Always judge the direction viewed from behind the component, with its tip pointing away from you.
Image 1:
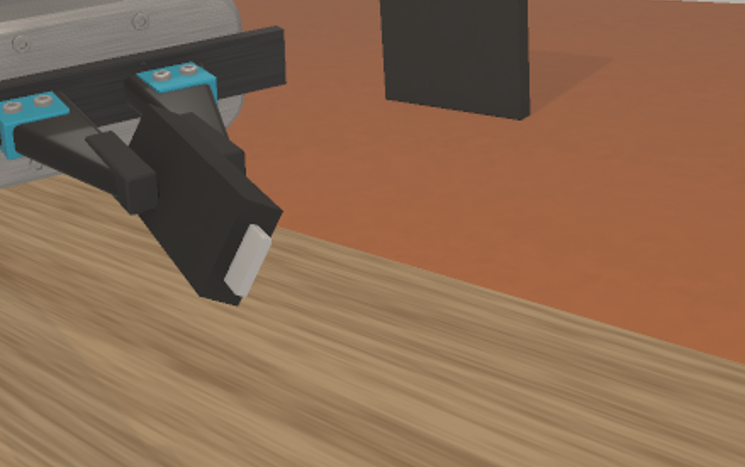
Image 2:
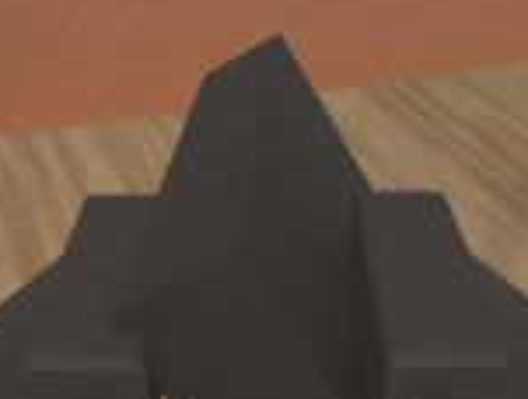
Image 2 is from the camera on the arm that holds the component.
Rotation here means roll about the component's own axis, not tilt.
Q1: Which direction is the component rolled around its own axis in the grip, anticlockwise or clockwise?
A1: Anticlockwise
